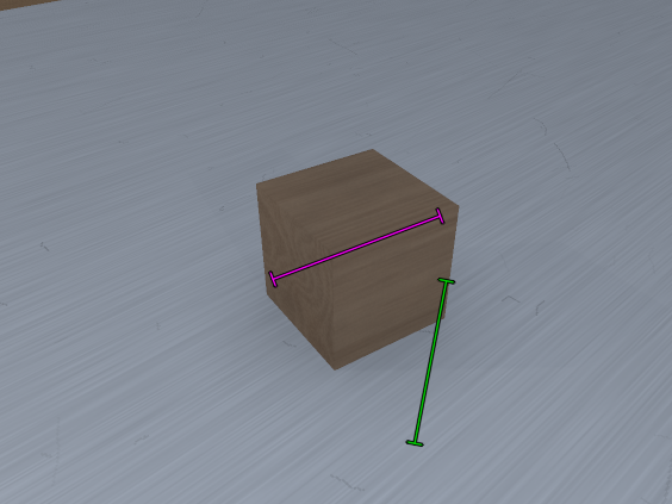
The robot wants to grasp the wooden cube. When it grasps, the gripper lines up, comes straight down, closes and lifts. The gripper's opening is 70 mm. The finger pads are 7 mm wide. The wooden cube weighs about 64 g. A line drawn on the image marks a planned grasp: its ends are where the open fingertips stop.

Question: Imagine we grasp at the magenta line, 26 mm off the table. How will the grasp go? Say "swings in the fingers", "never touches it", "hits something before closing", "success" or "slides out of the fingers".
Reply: success
